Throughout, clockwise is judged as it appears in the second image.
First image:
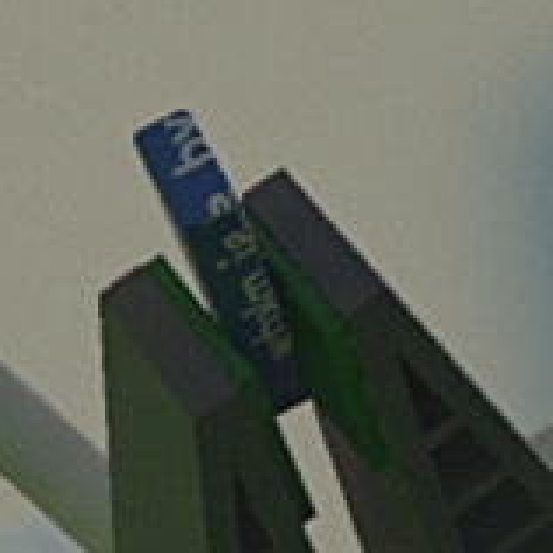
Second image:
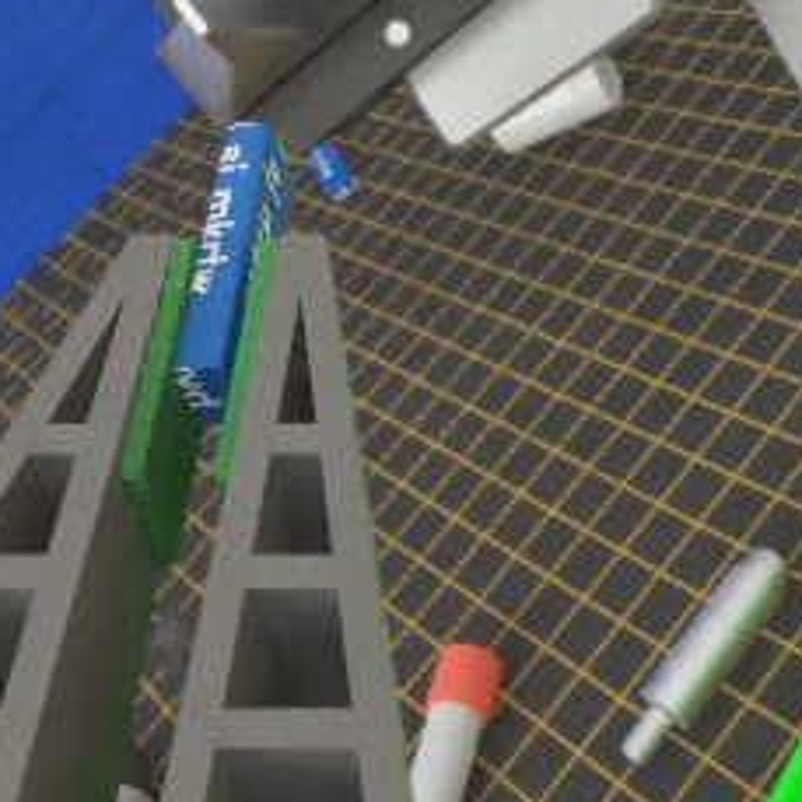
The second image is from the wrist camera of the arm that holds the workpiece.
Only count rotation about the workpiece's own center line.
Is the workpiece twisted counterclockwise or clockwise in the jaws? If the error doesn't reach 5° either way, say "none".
Counterclockwise
